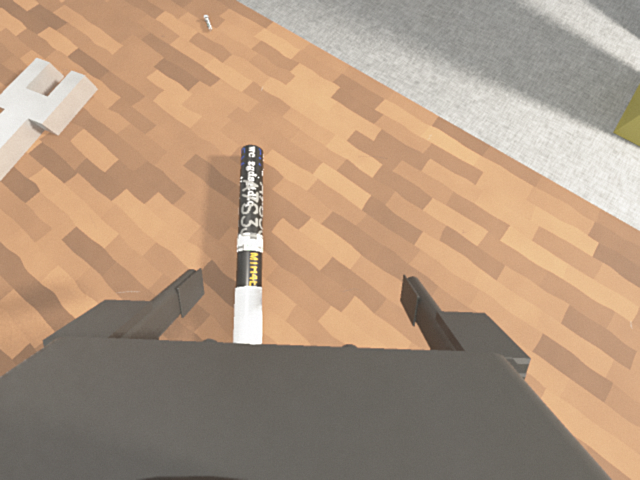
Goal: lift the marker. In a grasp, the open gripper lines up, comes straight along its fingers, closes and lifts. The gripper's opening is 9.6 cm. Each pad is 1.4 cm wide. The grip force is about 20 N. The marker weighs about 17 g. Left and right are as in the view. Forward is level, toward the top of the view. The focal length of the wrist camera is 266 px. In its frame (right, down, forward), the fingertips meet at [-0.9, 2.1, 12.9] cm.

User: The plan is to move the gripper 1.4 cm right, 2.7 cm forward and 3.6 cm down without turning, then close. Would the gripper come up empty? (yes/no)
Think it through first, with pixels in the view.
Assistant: Open fingertips: [254, 248] and [403, 252]
Their height above the table: 1.0 cm
Way in: a finger hits the marker at [248, 264].
Answer: yes

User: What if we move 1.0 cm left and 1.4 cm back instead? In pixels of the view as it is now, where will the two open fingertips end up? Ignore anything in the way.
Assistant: [178, 310] and [382, 317]

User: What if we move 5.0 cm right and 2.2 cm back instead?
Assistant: [305, 329] and [516, 337]

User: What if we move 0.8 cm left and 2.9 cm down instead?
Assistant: [210, 288] and [374, 294]
